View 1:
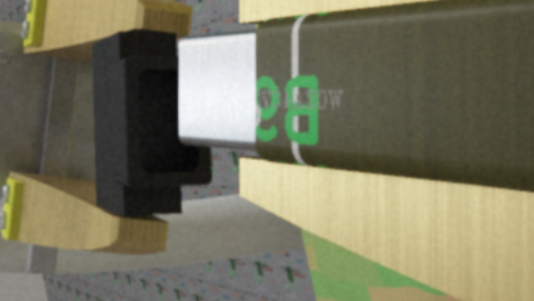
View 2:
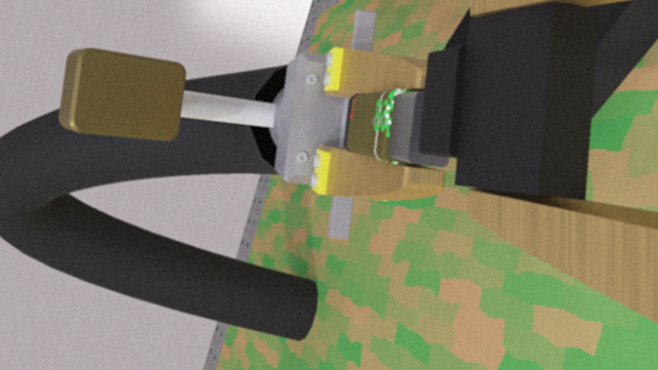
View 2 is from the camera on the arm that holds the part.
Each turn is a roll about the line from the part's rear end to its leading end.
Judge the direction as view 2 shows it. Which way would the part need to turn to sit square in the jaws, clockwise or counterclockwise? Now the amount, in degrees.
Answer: 8° counterclockwise
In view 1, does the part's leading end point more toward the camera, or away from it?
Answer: toward
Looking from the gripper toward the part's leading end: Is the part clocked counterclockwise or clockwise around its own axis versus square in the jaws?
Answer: clockwise
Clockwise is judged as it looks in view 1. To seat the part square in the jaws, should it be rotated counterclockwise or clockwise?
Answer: clockwise
